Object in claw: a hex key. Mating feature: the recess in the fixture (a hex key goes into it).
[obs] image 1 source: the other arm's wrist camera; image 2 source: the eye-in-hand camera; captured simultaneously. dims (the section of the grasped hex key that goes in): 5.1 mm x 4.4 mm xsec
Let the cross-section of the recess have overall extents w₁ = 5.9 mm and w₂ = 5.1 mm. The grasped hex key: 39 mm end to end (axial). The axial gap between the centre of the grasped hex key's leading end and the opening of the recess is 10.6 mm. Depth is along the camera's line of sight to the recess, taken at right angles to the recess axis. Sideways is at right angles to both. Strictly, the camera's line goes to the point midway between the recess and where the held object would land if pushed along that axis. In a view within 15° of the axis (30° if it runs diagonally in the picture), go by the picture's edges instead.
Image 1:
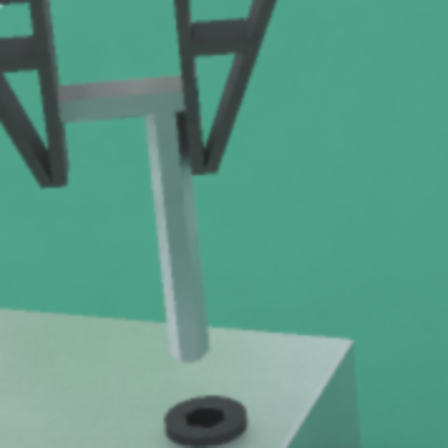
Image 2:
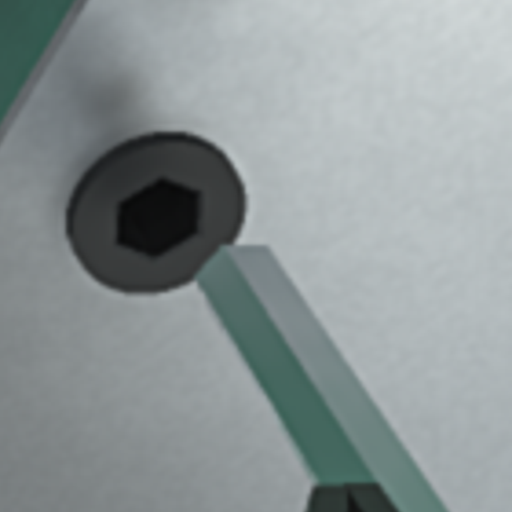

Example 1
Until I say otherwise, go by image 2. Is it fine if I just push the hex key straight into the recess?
Not yet. Turn the hex key 21° clockwise, as seen from its tail end. Shift the hex key 2 mm to the left and 1 mm away from the viewer. Then slide it straight in.
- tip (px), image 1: x=190, y=354
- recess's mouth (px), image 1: x=205, y=416
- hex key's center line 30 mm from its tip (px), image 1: x=168, y=142
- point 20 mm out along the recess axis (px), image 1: x=191, y=281
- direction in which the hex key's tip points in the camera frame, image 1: [0.05, 0.91, 0.41]
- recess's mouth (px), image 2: x=159, y=220
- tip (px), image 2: x=235, y=274
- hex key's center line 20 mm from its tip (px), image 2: x=358, y=467
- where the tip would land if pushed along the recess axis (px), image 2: x=182, y=191
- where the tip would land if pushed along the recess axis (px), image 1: x=197, y=424
